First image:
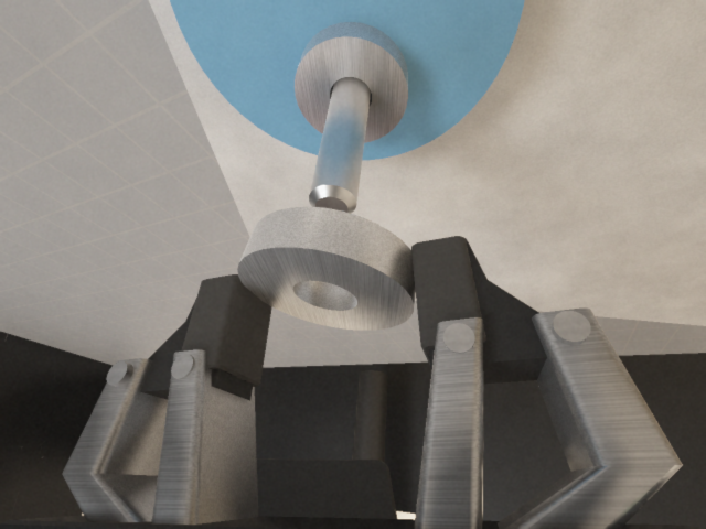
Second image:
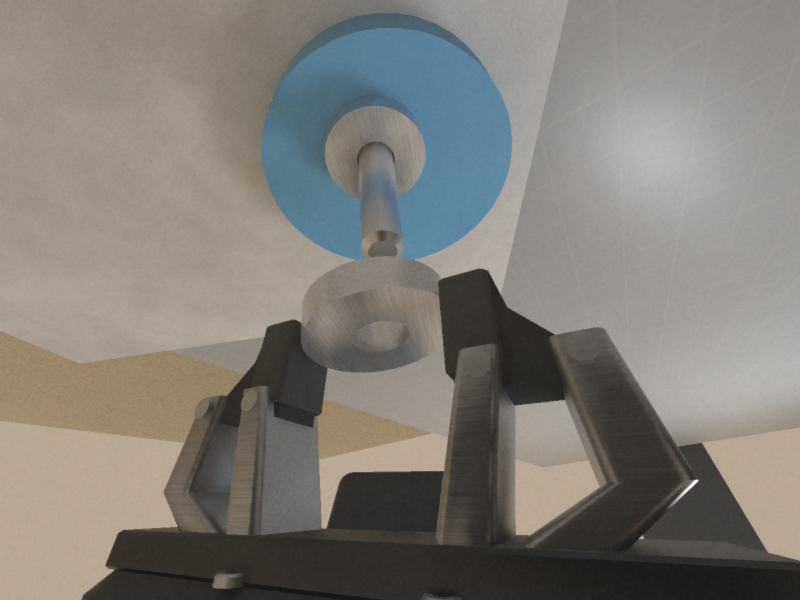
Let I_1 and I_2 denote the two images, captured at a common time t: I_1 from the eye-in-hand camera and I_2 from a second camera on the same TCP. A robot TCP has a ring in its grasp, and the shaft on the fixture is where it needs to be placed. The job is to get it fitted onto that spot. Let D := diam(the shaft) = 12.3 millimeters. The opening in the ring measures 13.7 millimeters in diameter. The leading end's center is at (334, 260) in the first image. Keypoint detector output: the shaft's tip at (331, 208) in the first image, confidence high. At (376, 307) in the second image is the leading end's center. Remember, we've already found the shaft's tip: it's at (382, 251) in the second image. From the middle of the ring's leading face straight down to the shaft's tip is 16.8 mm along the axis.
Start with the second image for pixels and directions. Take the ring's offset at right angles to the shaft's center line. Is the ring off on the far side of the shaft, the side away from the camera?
Yes

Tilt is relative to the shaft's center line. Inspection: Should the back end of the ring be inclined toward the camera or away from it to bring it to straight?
The back end should be inclined 2° away from the camera.

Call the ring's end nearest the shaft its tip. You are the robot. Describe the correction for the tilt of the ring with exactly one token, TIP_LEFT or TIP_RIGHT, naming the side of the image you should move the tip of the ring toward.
TIP_RIGHT

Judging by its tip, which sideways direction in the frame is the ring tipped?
Left
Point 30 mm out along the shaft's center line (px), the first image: (312, 319)
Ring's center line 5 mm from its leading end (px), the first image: (329, 280)
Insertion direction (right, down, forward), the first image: [0.09, -0.84, 0.53]
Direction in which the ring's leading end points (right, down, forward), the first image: [0.19, -0.84, 0.50]
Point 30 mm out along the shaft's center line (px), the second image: (390, 348)
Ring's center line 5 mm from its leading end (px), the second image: (379, 323)
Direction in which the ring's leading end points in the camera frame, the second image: [-0.18, -0.78, 0.60]
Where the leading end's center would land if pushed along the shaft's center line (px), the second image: (373, 259)
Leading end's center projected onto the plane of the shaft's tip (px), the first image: (343, 202)

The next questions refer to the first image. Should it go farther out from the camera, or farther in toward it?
Farther out from the camera, 2.9 mm.
